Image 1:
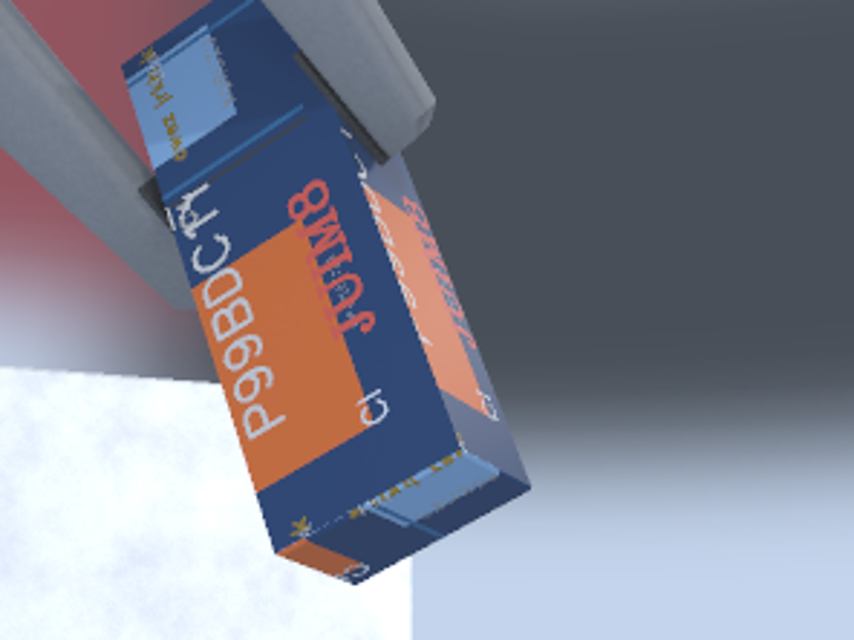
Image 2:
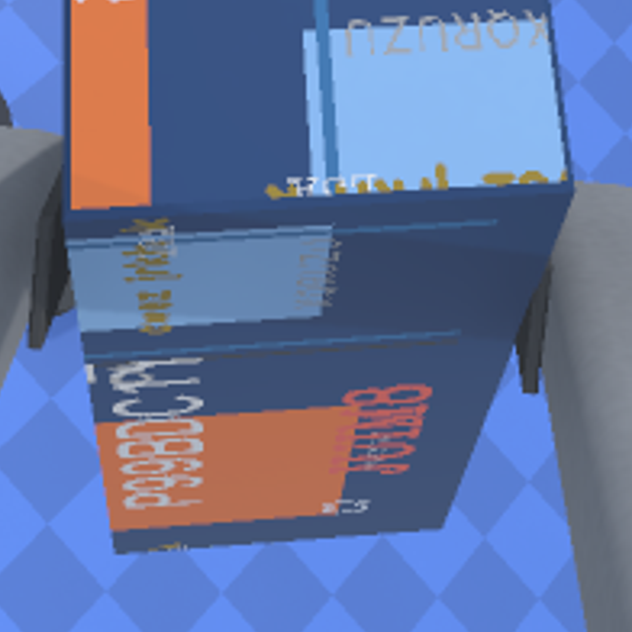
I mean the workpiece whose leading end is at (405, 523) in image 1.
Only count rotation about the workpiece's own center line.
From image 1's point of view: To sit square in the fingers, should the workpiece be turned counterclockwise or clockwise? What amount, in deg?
9° counterclockwise

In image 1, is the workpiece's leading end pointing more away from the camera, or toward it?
toward
